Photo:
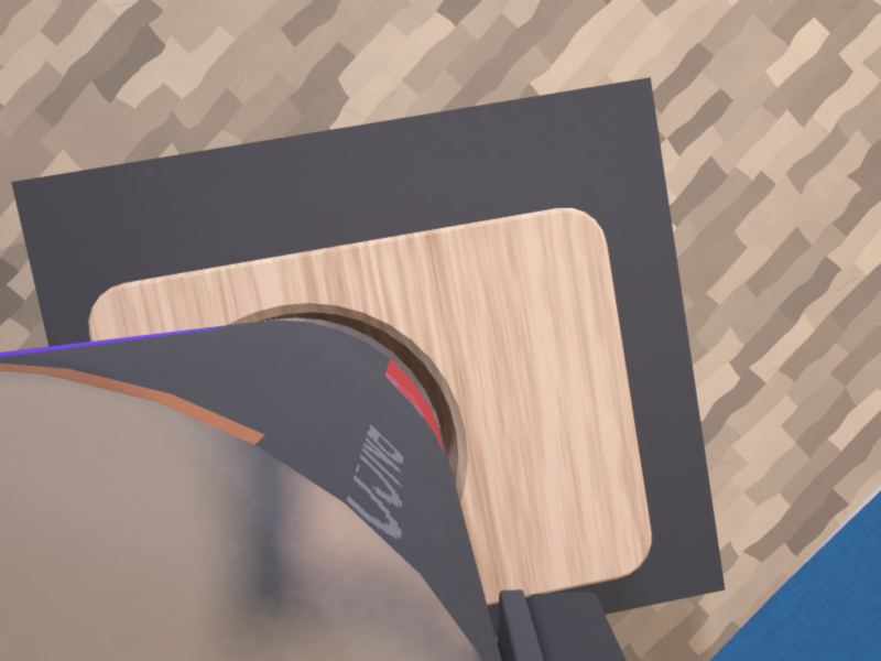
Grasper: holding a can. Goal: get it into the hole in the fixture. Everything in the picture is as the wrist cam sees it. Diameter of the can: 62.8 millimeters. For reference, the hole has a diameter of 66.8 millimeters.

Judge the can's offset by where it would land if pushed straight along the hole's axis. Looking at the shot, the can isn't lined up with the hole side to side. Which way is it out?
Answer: Left
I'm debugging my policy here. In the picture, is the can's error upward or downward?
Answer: Upward
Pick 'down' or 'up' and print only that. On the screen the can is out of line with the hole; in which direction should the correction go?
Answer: down
